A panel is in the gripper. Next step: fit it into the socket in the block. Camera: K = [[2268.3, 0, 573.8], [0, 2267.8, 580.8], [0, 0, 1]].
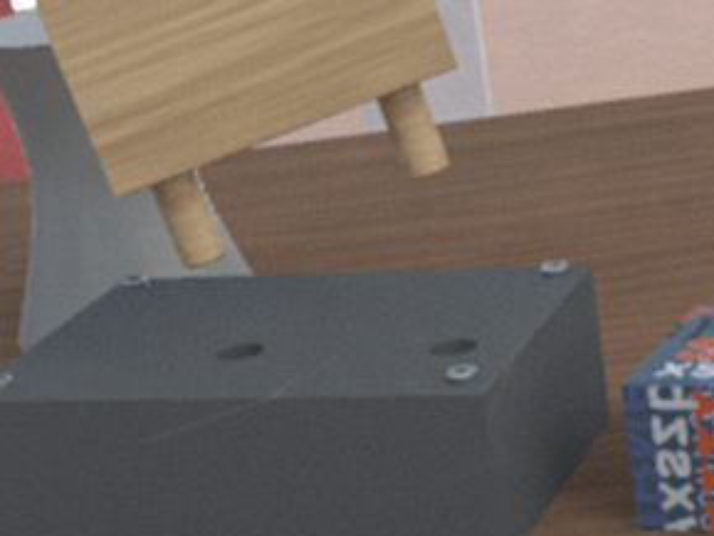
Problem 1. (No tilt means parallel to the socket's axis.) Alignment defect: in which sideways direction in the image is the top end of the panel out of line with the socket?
Left

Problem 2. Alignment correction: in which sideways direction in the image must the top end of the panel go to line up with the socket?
Right

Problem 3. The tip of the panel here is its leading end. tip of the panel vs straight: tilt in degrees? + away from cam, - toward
-6°

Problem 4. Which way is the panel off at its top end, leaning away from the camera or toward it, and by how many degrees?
Away from the camera, 6°

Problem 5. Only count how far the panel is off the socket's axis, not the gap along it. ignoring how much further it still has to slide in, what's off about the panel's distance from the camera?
it's too close
